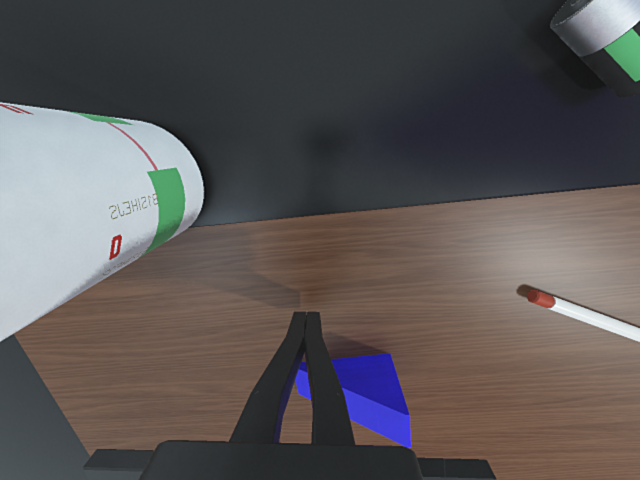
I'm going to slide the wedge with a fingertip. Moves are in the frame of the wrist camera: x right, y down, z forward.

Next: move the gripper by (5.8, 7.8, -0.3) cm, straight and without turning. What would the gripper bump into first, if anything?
The wedge
